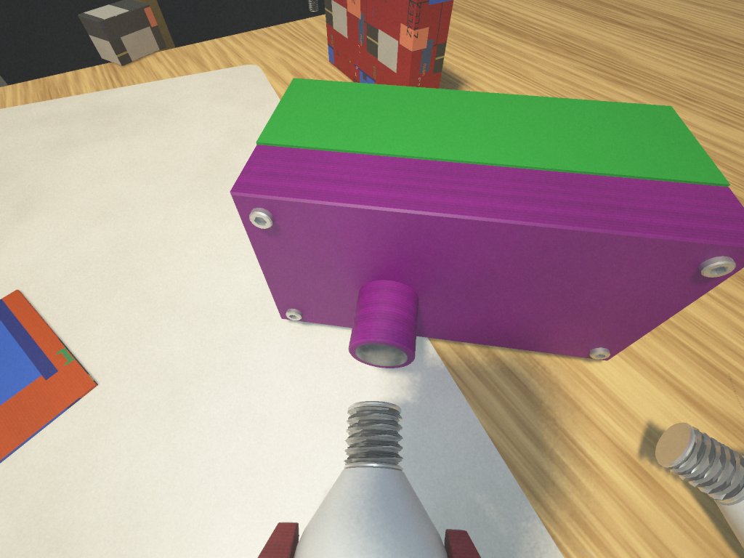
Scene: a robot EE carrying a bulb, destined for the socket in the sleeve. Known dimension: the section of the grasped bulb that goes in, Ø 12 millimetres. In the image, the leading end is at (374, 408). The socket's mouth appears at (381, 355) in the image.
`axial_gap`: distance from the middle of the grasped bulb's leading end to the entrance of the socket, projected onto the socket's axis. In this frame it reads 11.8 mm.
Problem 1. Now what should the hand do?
Tilt the bulb's rear end 6° left, pivoting on its leading end. Shift the bulb 0.8 mm to the near side. Then guide it straight in.
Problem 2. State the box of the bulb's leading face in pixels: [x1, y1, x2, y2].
[348, 400, 401, 415]
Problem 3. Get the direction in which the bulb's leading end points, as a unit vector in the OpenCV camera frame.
[0.04, -0.81, 0.59]
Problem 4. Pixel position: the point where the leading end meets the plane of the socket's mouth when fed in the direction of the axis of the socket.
(381, 357)
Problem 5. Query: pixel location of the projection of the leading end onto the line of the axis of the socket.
(374, 407)
